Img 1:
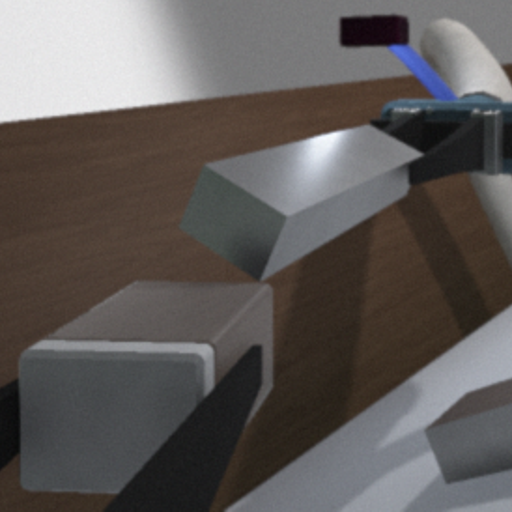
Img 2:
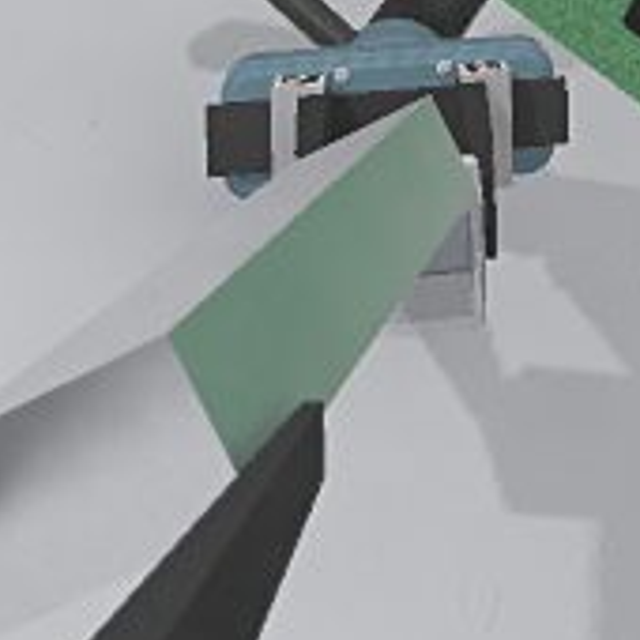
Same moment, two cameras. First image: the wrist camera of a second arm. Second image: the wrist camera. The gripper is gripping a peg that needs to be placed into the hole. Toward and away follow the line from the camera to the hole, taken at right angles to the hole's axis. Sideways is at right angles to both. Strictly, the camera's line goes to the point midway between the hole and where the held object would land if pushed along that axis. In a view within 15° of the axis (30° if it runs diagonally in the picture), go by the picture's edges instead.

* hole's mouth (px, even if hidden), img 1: [201, 336]
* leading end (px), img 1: [231, 222]
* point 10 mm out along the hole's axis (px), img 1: [218, 320]
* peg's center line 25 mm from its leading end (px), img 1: [278, 203]
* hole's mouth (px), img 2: [395, 272]
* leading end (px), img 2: [385, 176]
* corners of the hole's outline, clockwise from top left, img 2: [315, 228], [471, 213], [473, 316], [318, 334]
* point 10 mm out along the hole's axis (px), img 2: [394, 289]
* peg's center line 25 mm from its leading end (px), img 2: [347, 214]
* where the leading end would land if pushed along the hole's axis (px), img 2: [388, 155]
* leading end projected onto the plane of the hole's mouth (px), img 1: [205, 238]
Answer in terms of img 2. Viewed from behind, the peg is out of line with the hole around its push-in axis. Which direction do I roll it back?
Clockwise
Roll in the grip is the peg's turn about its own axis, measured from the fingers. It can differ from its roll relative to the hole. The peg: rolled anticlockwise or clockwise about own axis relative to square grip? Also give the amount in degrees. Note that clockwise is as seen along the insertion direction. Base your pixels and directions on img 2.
25° anticlockwise
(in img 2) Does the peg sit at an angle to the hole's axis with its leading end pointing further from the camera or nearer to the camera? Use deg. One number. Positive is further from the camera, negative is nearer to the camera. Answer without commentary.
-2
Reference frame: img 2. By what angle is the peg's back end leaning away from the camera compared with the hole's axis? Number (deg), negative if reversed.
2
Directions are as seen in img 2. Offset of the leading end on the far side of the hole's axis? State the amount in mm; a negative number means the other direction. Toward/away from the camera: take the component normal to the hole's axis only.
-26.8
